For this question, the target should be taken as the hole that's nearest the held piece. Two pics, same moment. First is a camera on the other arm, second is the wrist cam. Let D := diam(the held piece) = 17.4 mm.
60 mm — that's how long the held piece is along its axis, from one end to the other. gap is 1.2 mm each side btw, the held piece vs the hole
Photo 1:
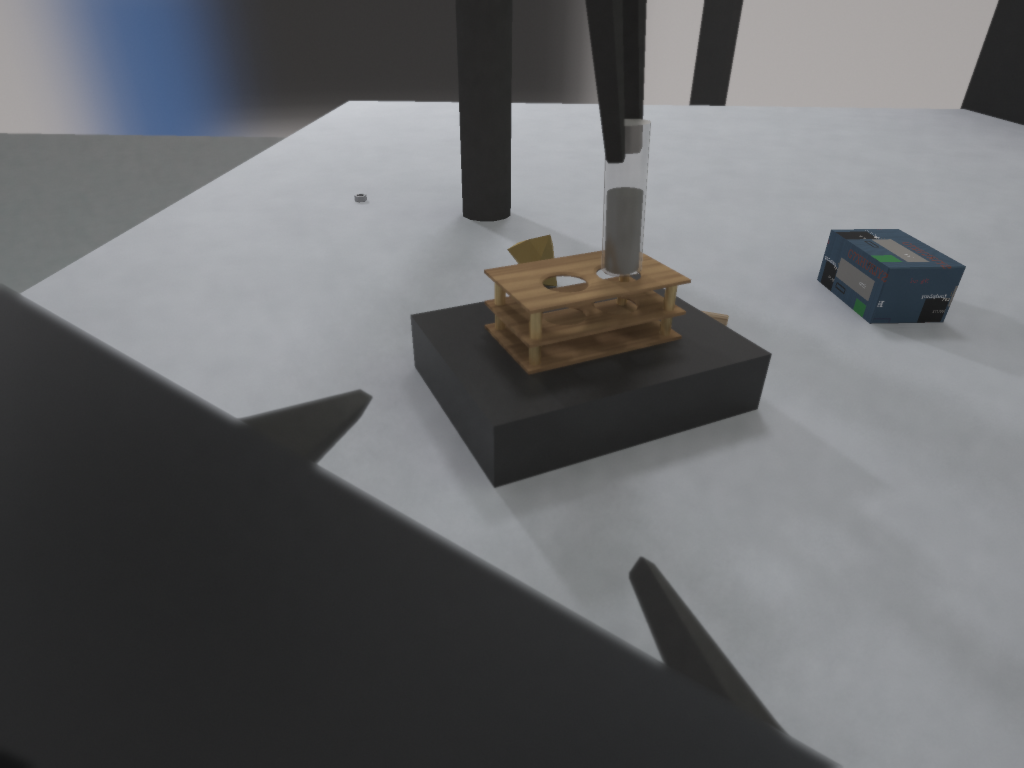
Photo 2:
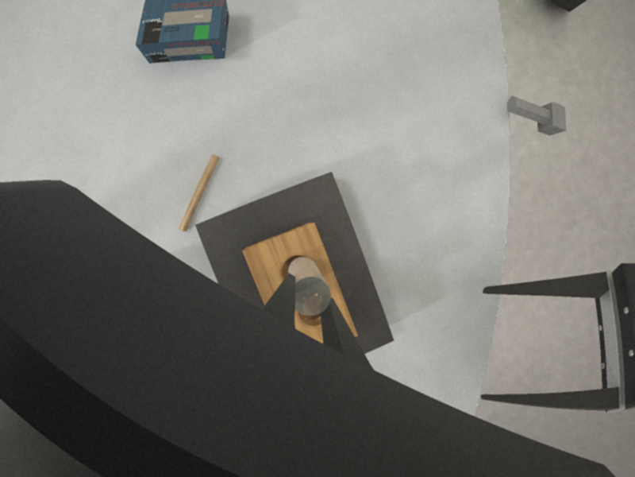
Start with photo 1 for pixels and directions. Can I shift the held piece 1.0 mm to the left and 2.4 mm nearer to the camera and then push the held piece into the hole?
Not yet. That move goes the wrong way. Tilt the held piece's tail end 3.1° to the right, pivoting on its leading end. Move the held piece 1.0 mm to the left and 2.4 mm further from the camera. Then push it straight in.

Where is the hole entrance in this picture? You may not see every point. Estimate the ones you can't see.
(618, 272)

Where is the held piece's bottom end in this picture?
(621, 270)

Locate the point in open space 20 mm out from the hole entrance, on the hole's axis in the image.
(623, 227)

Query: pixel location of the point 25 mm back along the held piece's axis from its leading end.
(624, 213)

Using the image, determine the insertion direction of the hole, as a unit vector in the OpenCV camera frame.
[-0.01, 0.85, 0.53]

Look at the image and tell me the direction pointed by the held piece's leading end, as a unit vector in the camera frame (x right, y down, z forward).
[0.04, 0.86, 0.51]

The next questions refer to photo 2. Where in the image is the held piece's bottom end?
(302, 271)

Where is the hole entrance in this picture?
(298, 271)

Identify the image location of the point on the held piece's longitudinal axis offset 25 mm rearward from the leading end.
(305, 279)

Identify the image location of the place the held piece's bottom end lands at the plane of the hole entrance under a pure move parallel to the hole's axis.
(302, 270)

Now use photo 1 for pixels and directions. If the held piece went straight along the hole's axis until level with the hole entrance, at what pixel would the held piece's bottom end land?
(620, 274)
